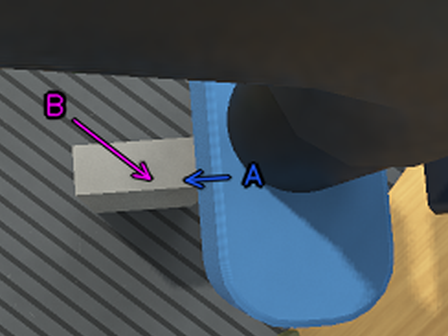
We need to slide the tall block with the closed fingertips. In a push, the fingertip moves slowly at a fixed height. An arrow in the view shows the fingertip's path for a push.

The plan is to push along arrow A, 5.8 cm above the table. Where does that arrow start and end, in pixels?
From [228, 177] to [186, 180]

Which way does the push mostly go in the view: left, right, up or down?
left

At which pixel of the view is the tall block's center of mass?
[143, 181]

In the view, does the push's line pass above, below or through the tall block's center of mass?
Through it

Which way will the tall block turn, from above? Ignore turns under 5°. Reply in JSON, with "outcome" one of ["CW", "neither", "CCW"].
{"outcome": "neither"}
